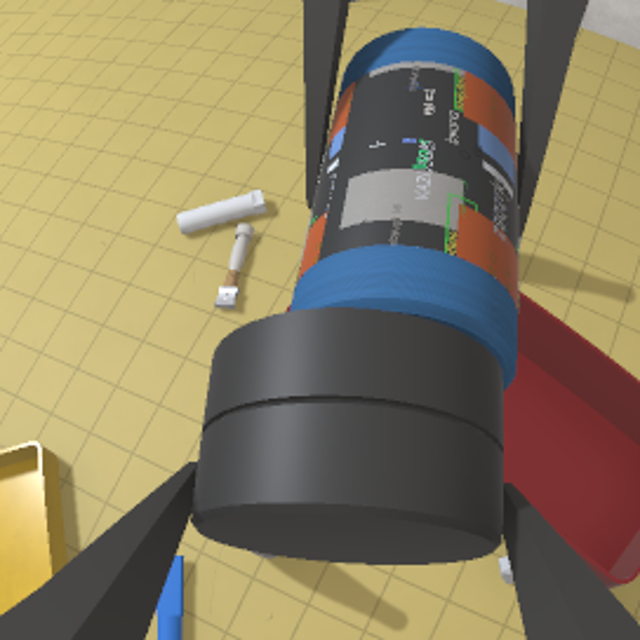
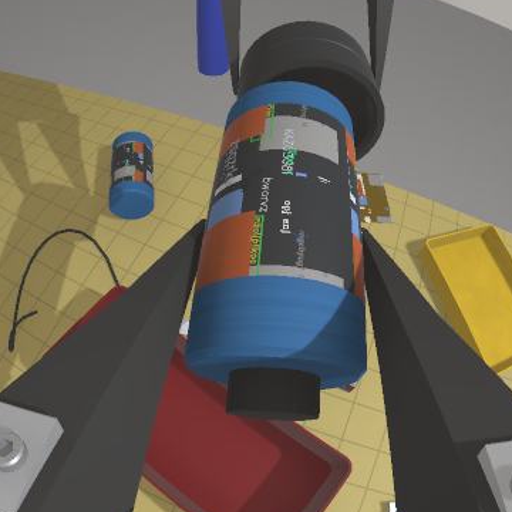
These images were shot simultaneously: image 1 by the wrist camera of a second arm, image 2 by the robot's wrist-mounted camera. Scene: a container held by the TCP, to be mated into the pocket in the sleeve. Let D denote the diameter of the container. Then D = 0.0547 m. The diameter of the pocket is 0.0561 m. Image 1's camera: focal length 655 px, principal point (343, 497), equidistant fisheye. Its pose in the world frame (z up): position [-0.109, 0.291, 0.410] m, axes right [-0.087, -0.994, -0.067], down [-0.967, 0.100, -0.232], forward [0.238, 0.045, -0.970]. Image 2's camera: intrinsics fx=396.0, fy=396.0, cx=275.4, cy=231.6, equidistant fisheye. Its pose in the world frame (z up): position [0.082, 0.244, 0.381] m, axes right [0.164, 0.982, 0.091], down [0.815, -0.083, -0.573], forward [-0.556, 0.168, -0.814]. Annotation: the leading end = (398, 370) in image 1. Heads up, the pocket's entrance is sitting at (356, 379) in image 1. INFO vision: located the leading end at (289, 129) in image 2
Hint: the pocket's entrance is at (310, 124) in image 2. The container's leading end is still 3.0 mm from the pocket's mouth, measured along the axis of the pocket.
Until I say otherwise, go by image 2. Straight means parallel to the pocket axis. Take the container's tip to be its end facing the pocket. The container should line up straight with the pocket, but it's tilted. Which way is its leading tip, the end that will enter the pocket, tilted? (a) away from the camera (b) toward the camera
b
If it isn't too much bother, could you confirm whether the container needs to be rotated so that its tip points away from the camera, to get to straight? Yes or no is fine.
Yes
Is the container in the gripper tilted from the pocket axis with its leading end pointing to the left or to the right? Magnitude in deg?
right, 4°
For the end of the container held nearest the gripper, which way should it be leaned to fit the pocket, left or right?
right
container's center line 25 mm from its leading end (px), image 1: (408, 284)
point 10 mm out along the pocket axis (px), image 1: (359, 340)
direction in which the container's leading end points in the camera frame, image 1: [-0.13, 0.95, -0.28]
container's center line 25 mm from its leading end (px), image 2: (286, 172)
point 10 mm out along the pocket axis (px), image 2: (312, 139)
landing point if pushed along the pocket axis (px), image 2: (288, 124)
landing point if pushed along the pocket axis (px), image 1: (398, 382)
